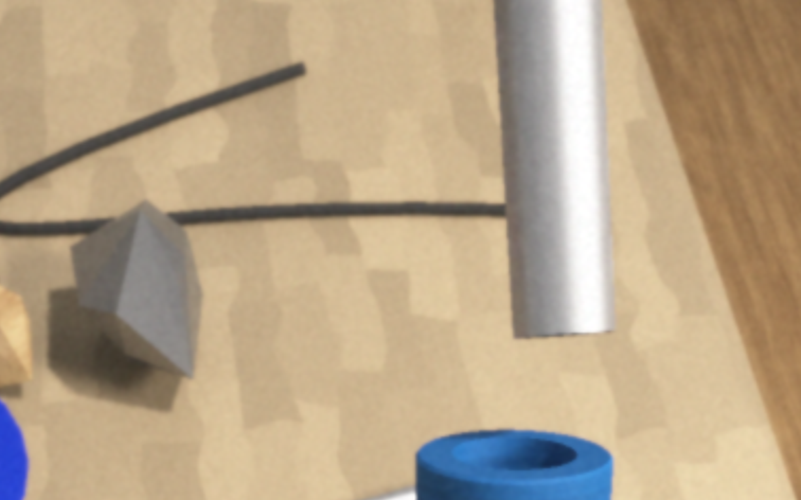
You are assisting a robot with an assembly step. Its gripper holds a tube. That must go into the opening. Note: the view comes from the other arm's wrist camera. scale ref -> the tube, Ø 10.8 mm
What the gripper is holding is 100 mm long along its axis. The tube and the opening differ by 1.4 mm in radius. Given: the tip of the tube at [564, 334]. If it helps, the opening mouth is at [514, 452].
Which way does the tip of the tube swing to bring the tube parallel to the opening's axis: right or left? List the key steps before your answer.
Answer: Tip at [564, 334]
20 mm back along its center line: [554, 132]
If it were straight, that would be at [573, 128]
The difference has a component of 19.0 px left
At about 10.04 px/mm, that's 19.0 / 10.04 = 1.9 mm
Its back end leans asin(1.9 / 20) = 5° that way, so its tip points right
=> Left

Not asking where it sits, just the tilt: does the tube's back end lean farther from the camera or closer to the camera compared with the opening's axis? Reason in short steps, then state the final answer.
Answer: If it were straight, the tube would be seen about 80° from end-on
It's seen about 91° from end-on
Its back end leans 91 - 80 = 11° farther from the camera, so its tip points closer to the camera
=> Farther

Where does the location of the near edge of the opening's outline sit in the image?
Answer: [512, 470]

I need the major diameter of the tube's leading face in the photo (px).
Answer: 103 px

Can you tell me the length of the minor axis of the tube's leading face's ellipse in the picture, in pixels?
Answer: 3 px

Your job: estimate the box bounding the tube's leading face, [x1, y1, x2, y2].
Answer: [513, 330, 615, 339]

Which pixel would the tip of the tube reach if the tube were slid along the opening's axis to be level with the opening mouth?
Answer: [558, 451]
